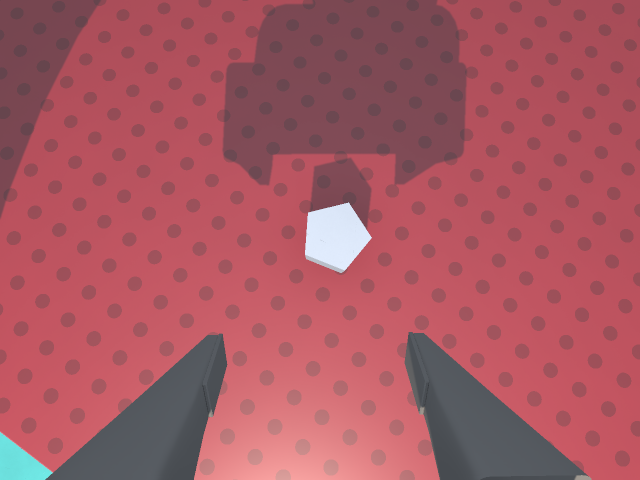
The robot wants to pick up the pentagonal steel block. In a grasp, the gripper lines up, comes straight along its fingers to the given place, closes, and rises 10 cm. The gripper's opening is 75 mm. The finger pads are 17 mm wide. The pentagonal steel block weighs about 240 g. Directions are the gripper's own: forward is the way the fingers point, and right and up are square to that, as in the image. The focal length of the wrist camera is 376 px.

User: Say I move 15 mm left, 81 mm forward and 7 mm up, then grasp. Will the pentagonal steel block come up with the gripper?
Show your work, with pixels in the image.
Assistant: Open fingertips: (227, 244) and (353, 243)
Their height above the table: 21 mm
Way in: a finger hits the pentagonal steel block at (356, 255).
Answer: No.

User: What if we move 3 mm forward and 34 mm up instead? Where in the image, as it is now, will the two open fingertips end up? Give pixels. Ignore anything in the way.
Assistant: (216, 276) and (413, 274)

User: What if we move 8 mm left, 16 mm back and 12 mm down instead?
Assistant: (198, 402) and (390, 400)
